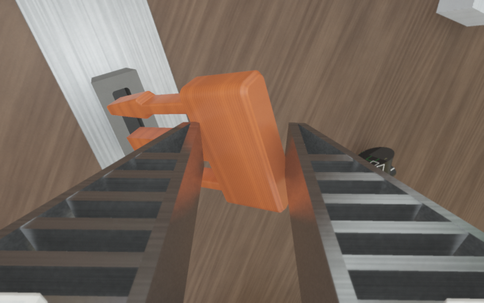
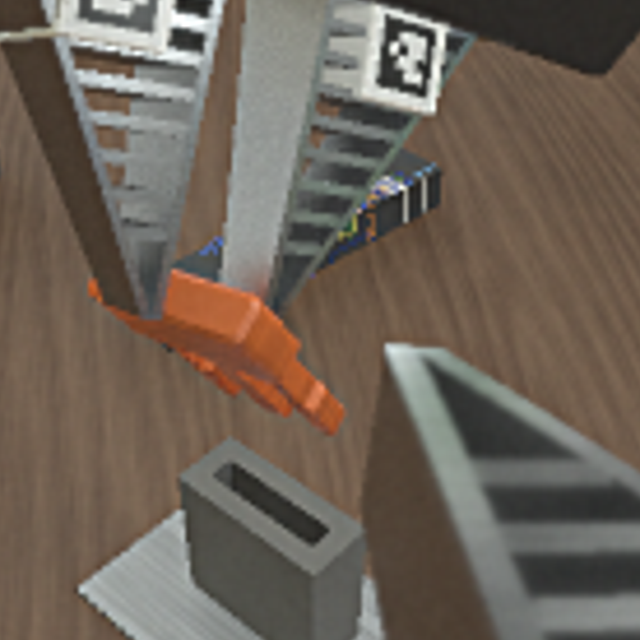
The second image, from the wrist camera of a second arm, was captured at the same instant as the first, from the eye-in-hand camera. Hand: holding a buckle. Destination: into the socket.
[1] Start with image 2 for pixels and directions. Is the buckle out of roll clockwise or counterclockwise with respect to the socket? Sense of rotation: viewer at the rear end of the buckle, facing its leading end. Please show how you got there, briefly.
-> Across its leading end, its midline runs from [276, 414] to [289, 389]
Matched to the socket, that would run from [275, 413] to [291, 389]
So it's rolled about 8° counterclockwise
So: Counterclockwise
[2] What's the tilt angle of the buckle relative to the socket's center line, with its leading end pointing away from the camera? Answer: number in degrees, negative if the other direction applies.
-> 22
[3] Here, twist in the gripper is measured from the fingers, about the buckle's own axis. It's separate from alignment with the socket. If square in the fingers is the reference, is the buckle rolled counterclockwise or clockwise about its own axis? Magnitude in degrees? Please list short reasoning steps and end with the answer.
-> Across its leading end, its midline runs from [276, 414] to [289, 389]
Square in the fingers, that would run from [271, 410] to [295, 393]
So it's rolled about 33° counterclockwise
So: Counterclockwise, 33°
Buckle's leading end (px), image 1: [137, 140]
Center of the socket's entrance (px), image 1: [135, 126]
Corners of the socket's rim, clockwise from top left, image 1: [111, 92], [128, 86], [157, 156], [142, 162]
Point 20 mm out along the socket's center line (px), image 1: [143, 137]
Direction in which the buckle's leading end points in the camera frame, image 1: [-0.83, -0.06, 0.55]
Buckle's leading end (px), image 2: [283, 401]
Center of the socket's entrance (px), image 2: [269, 502]
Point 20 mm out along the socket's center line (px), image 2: [266, 435]
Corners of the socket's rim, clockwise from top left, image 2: [210, 475], [230, 459], [332, 530], [312, 548]
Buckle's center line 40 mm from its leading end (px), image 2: [184, 309]
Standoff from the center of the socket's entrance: 29.1 mm
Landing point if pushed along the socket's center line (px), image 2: [286, 501]
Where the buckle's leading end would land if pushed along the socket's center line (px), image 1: [127, 122]
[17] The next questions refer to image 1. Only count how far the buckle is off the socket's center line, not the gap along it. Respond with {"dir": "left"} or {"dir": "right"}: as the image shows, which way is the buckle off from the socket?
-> {"dir": "left"}
